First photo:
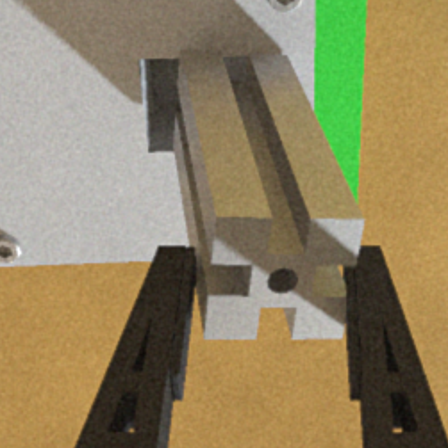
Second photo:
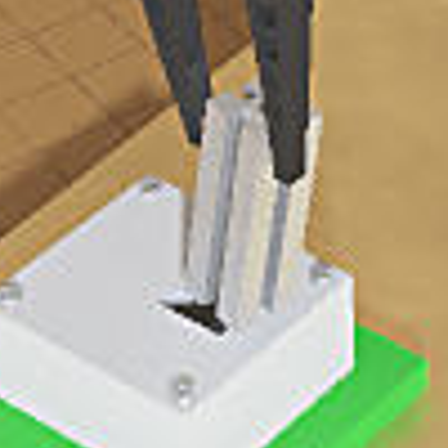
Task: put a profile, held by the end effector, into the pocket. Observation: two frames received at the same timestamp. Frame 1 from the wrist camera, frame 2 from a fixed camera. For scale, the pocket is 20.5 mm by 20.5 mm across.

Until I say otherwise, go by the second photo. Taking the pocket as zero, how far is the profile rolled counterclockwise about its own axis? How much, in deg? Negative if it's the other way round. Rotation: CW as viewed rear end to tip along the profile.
-8
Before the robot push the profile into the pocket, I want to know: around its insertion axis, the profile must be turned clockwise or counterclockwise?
Counterclockwise
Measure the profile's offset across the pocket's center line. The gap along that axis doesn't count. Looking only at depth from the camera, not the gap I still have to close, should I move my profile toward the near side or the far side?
Toward the far side.
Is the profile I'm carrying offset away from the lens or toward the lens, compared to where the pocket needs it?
It's offset toward the lens.
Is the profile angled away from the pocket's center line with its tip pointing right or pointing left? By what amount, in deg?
Left, 9 degrees
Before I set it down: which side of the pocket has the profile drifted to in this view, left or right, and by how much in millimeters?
Right, 6.1 millimeters
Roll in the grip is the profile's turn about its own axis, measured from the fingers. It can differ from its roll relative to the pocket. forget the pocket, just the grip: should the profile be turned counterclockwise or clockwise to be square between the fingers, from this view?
counterclockwise
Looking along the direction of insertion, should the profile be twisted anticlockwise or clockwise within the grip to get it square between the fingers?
anticlockwise
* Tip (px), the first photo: [229, 101]
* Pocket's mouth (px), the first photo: [196, 105]
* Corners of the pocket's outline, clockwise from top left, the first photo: [137, 59], [248, 56], [251, 149], [148, 152]
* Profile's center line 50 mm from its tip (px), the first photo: [269, 237]
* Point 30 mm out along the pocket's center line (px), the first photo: [193, 194]
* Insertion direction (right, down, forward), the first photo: [-0.06, -0.61, 0.79]
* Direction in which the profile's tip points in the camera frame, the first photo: [-0.17, -0.53, 0.83]
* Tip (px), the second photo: [238, 296]
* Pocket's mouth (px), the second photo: [215, 298]
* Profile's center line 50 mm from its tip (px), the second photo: [259, 144]
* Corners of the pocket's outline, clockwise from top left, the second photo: [159, 303], [210, 261], [271, 293], [219, 335]
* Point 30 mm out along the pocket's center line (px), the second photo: [209, 208]
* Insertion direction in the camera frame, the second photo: [0.02, 0.79, 0.62]
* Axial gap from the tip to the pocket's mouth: 2.6 mm
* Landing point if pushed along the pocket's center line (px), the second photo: [239, 303]
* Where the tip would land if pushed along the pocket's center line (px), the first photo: [229, 95]
